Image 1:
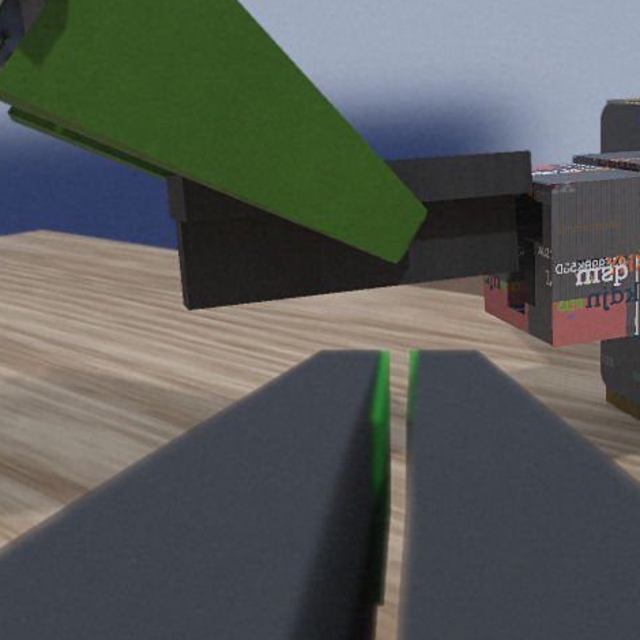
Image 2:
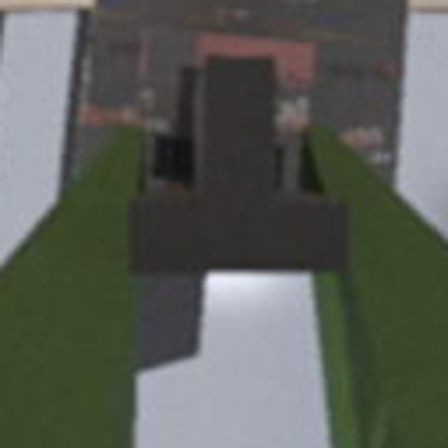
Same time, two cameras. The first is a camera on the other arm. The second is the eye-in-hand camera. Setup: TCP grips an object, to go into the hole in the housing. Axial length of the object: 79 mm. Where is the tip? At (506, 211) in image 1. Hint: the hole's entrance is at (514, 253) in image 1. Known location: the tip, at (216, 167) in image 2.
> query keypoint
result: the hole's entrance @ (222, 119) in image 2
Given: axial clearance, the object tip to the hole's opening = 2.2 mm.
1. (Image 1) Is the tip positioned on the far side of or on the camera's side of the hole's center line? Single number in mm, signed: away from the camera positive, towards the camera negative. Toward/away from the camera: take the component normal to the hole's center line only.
-2.4
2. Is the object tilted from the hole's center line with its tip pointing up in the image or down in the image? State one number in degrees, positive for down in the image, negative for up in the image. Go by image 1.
0
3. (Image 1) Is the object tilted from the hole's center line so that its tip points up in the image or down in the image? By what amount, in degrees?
0°
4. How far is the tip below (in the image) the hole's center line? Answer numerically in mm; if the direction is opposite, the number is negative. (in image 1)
-10.7
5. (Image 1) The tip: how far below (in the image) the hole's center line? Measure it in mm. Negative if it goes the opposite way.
-10.7
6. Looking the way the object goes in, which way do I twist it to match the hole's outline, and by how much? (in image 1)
Clockwise, 6°
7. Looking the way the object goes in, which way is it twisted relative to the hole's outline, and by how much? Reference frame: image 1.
Counterclockwise, 6°
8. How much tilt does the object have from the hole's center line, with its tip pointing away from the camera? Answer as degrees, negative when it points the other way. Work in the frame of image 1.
0
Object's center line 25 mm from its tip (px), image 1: (412, 220)
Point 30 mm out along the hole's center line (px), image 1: (402, 266)
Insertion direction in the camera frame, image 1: [0.93, -0.10, 0.36]
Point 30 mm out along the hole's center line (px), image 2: (229, 110)
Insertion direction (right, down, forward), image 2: [0.00, 0.09, 1.00]
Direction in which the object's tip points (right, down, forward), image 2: [0.00, 0.09, 1.00]
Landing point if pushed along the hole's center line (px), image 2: (216, 167)
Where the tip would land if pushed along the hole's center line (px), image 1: (514, 210)
